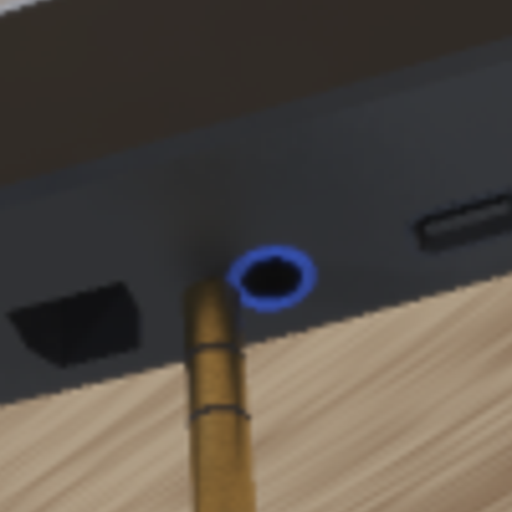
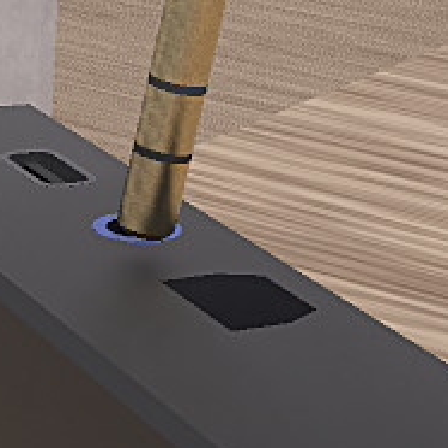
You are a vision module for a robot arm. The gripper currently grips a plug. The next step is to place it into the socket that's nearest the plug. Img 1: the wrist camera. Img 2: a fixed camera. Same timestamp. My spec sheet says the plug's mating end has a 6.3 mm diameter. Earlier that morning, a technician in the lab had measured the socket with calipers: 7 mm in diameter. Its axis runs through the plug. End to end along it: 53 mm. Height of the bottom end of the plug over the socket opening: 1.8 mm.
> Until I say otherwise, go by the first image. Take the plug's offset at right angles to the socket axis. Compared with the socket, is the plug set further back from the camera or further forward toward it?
Further forward
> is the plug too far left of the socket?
yes
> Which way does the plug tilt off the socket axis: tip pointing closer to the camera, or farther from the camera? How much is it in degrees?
9° closer
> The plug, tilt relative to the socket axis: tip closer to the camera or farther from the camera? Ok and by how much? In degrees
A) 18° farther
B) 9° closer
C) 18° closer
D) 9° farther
B
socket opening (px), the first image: (271, 278)
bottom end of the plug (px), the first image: (210, 289)
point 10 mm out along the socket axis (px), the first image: (280, 345)
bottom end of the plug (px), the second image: (144, 233)
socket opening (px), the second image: (137, 227)
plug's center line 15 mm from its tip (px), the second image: (173, 100)
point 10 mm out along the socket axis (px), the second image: (142, 141)
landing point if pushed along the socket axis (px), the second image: (143, 249)
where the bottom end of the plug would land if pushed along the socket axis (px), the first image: (209, 277)
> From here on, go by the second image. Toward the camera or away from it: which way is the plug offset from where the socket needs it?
Toward
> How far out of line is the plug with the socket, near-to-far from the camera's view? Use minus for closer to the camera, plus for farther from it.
-7.0 mm
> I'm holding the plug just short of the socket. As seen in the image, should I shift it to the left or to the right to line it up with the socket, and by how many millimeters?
To the left, 0.8 mm
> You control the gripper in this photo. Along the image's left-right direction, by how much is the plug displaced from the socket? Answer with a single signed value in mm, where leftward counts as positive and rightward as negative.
-0.8 mm
